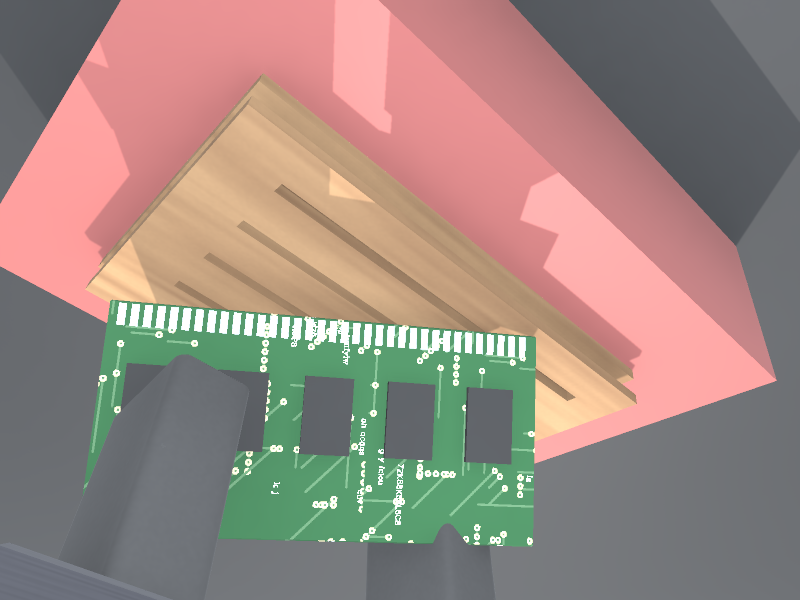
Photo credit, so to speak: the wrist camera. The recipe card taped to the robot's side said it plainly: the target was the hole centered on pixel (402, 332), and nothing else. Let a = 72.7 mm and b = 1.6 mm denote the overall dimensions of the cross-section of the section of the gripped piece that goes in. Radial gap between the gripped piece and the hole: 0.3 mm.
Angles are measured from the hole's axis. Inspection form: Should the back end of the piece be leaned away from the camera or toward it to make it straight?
The back end should be leaned 29° toward the camera.

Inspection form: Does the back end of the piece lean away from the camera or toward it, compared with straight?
The back end leans 29° away from the camera.

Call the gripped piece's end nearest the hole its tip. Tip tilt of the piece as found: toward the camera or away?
As found, the tip is tilted 29° toward the camera.

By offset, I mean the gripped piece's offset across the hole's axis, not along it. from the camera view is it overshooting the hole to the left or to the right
to the left

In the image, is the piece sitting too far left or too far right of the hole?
Left

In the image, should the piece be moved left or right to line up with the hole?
Right

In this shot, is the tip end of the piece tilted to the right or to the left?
It's tilted to the left.

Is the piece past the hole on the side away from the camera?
No

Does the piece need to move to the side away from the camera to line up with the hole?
Yes

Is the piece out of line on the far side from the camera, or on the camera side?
On the camera side, 8.5 mm.
